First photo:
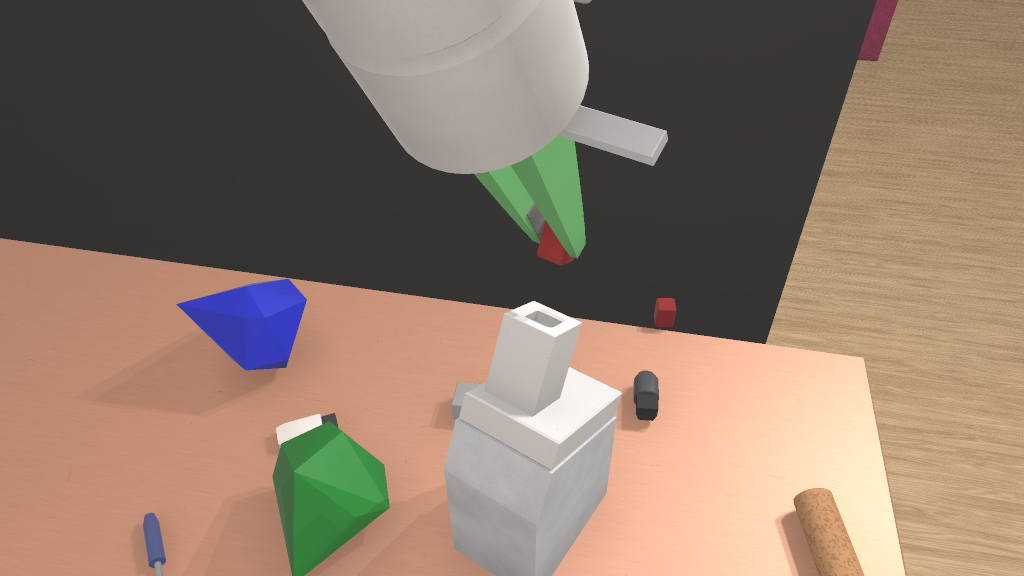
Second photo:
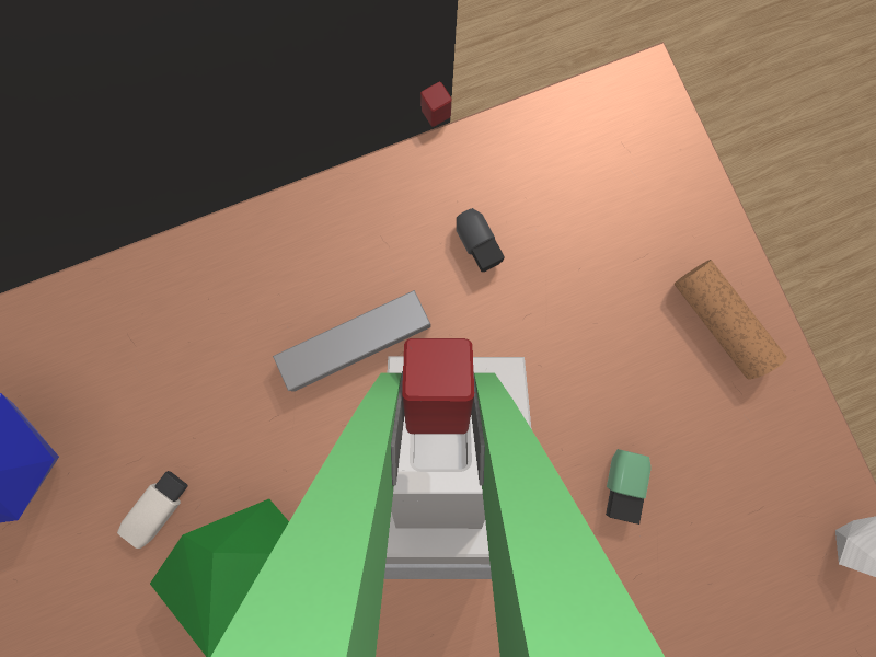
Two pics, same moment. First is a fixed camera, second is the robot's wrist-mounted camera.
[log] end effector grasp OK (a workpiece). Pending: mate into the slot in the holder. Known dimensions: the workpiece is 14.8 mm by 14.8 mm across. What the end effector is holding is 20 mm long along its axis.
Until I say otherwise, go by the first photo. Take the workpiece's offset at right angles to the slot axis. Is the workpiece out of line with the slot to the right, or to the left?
left
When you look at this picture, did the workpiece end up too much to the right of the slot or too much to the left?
left
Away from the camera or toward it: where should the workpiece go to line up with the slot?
Away from it
